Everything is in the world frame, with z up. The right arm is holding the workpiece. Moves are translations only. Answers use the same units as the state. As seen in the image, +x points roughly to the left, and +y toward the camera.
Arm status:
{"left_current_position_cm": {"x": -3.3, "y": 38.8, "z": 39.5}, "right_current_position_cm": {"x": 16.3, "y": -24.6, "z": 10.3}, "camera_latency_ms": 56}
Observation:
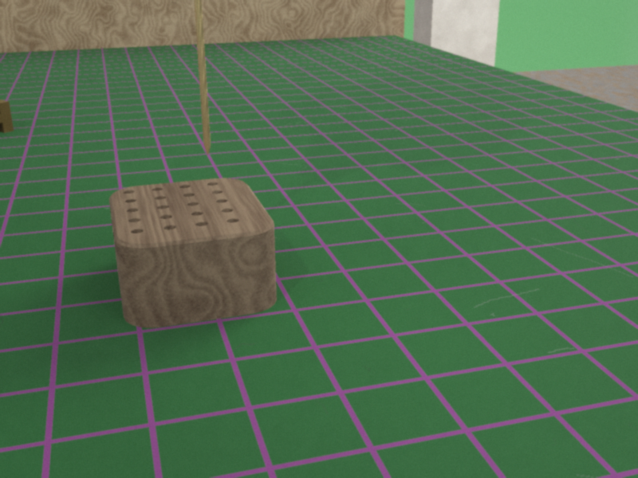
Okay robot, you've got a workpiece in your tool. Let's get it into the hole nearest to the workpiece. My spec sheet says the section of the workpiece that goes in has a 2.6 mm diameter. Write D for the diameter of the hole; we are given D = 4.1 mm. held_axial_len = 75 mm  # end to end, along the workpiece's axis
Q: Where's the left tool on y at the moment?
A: 38.8 cm
